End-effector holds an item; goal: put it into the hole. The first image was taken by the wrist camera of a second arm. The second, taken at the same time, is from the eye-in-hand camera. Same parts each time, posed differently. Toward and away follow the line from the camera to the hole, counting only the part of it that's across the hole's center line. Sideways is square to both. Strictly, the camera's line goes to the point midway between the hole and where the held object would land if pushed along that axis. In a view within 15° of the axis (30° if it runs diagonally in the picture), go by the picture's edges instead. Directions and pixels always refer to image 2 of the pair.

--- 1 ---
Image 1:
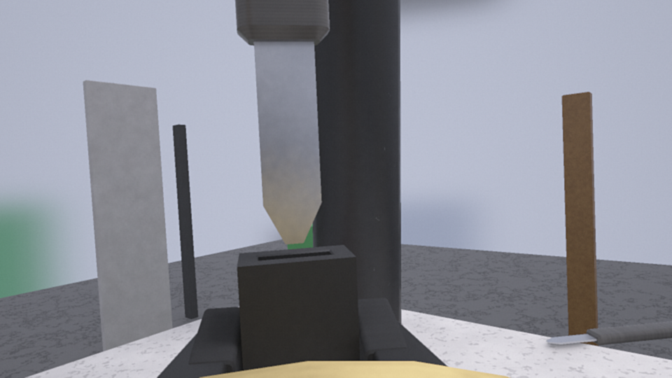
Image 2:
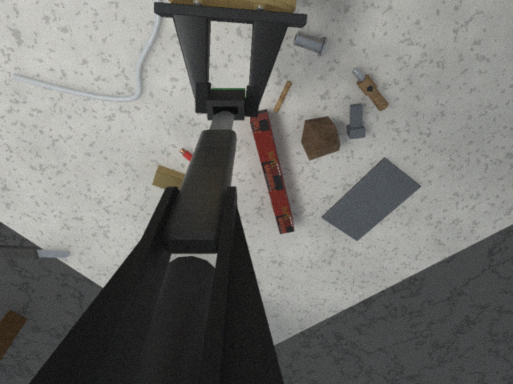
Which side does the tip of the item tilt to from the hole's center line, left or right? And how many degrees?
0 degrees
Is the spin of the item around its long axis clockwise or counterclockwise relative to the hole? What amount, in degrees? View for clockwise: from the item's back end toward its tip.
0 degrees
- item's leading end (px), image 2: (225, 111)
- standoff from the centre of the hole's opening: 2.4 mm

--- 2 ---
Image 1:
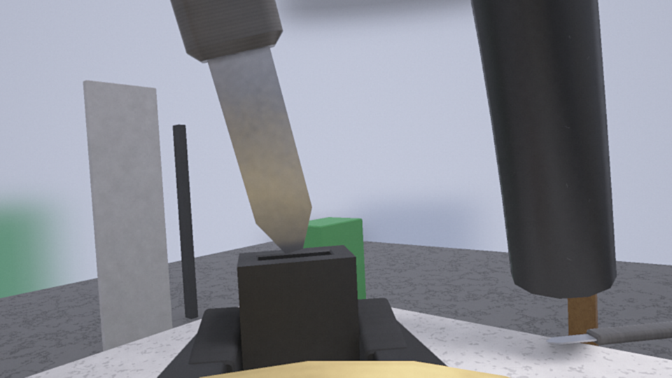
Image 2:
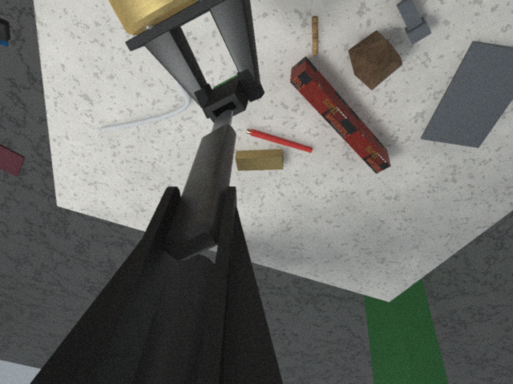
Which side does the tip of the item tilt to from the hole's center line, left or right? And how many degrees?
2 degrees left
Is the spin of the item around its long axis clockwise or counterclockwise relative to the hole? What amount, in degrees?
0 degrees
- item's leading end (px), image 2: (225, 111)
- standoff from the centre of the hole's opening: 0.6 mm

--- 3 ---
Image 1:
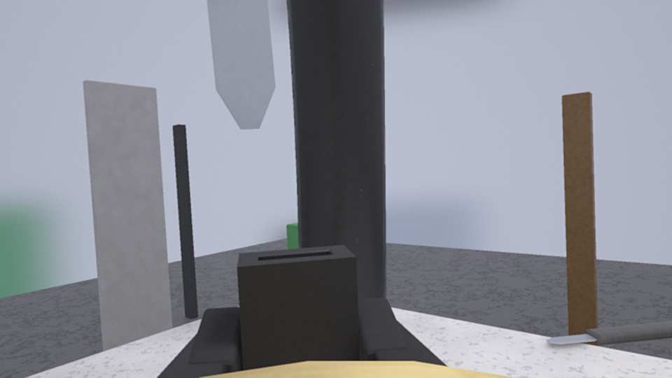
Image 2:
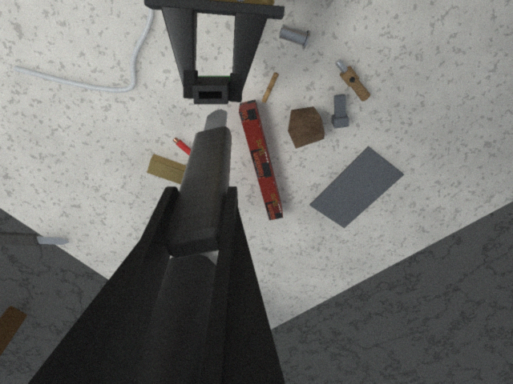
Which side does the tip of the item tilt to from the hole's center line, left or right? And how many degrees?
2 degrees left
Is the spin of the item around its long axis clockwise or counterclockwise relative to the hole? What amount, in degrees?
13 degrees counterclockwise
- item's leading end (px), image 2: (218, 110)
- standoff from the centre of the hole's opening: 25.7 mm

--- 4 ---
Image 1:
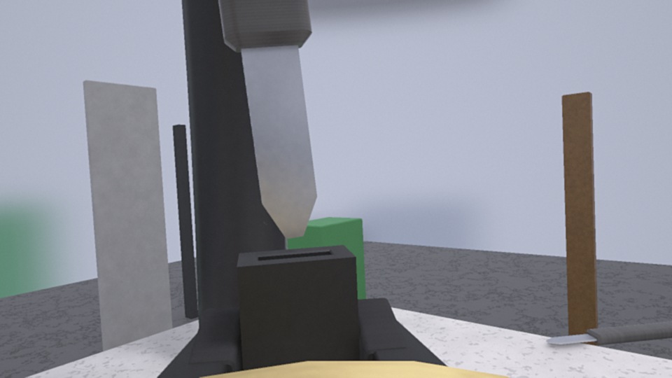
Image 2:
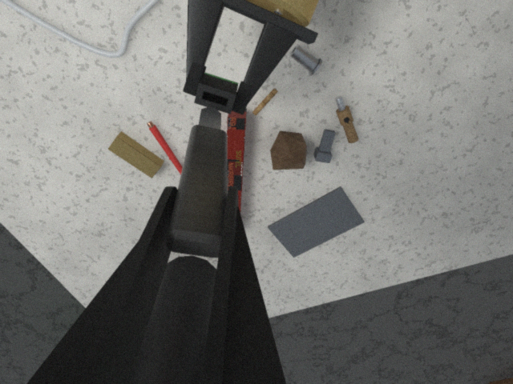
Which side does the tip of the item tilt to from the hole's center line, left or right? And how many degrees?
4 degrees left
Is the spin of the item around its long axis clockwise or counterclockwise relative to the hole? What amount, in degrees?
3 degrees counterclockwise
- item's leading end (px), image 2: (211, 107)
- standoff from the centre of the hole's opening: 2.7 mm
